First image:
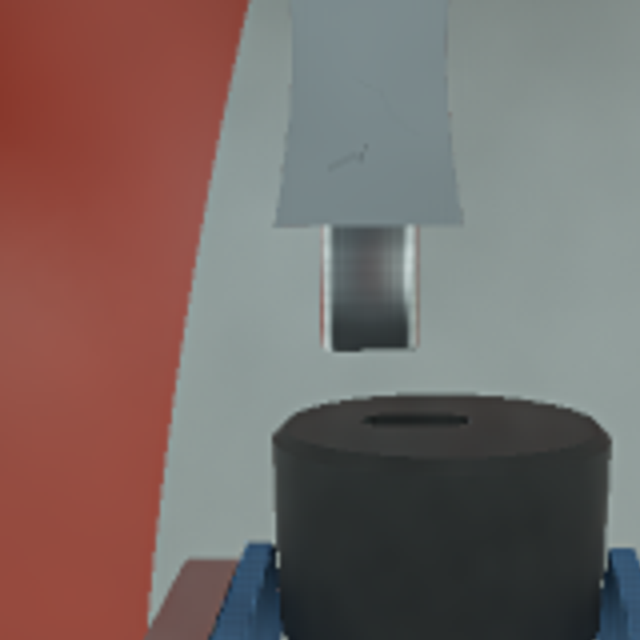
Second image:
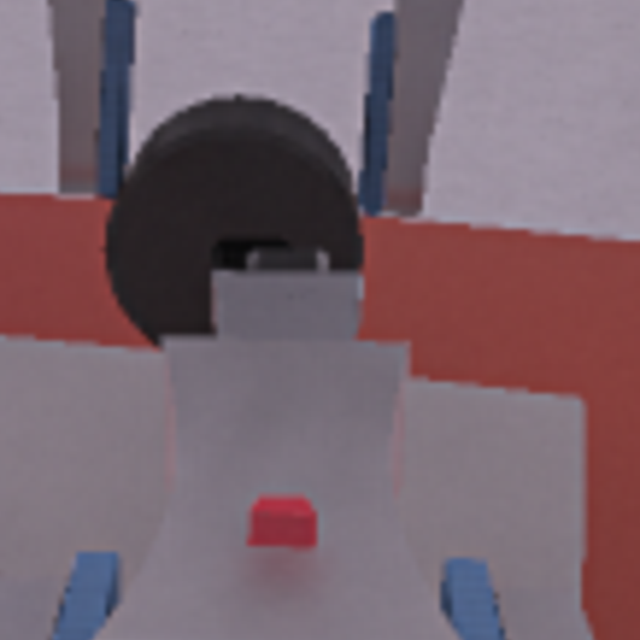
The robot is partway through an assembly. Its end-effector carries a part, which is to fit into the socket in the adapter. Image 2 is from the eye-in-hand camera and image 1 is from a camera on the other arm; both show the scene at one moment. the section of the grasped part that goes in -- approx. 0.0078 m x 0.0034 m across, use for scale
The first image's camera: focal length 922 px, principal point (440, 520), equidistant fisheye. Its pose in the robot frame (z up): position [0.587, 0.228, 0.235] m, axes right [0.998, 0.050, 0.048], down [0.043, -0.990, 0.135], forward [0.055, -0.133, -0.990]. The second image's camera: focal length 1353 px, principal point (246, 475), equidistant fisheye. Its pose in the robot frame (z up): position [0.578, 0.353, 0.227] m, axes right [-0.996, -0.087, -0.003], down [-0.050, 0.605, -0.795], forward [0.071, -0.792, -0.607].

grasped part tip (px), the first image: (370, 348)
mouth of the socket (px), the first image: (416, 419)
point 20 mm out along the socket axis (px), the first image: (417, 175)
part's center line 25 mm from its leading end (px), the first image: (370, 37)
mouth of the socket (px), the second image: (252, 258)
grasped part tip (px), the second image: (287, 264)
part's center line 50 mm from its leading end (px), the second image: (282, 498)
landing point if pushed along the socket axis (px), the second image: (288, 245)
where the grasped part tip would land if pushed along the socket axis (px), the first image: (370, 423)
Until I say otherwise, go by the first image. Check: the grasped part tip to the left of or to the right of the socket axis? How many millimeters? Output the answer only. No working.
left, 3.8 mm
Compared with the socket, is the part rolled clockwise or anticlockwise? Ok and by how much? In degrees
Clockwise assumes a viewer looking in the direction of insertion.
anticlockwise, 1°
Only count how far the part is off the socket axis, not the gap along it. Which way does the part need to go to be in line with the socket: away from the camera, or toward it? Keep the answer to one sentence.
It needs to go away from the camera.
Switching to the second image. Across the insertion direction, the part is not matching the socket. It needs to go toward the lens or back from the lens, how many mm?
Back from the lens, 1.6 mm.
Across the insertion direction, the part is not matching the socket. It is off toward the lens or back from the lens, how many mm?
Toward the lens, 1.6 mm.
